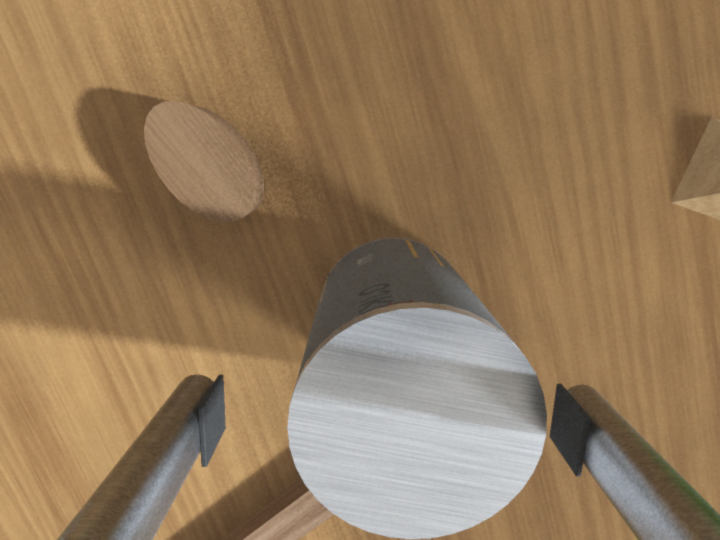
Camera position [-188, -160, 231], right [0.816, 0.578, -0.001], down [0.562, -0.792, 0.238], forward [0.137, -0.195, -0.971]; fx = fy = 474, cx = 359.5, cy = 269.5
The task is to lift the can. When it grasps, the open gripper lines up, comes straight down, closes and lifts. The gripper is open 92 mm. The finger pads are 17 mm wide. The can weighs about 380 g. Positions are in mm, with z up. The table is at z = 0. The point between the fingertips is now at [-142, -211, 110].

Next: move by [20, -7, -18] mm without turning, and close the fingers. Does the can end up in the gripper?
Yes.

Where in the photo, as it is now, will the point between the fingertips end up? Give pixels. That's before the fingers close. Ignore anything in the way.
[424, 424]

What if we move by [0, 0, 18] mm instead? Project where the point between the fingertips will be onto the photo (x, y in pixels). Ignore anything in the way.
[393, 443]
